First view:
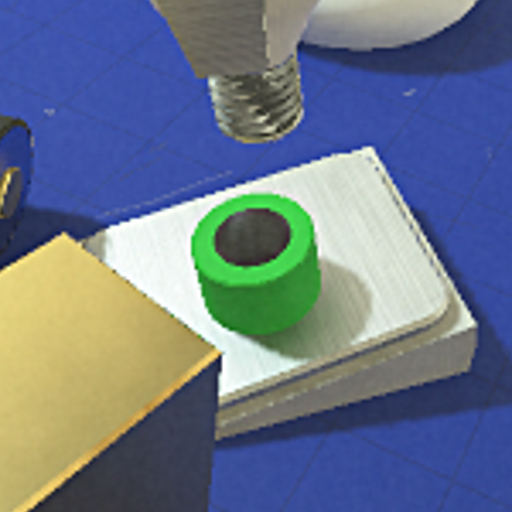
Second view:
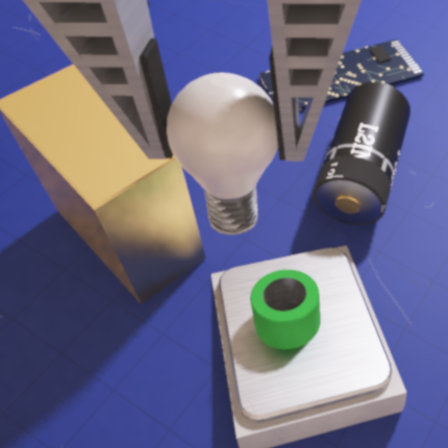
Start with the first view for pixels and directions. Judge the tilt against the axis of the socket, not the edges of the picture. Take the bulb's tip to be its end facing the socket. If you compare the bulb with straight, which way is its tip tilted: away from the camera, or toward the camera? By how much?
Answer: Toward the camera, 4 degrees
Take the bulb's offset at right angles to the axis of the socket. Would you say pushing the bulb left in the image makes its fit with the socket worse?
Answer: No
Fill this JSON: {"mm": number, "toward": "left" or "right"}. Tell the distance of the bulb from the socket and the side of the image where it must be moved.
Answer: {"mm": 4.3, "toward": "left"}
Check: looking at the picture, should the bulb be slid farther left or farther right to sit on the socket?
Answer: Farther left
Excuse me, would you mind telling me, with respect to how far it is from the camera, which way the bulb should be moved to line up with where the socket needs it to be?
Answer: Farther from the camera
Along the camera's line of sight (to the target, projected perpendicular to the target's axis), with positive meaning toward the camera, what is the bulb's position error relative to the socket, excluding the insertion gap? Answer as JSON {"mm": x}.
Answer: {"mm": 10.0}
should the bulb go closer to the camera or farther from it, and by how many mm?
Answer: farther from the camera, 10.0 mm
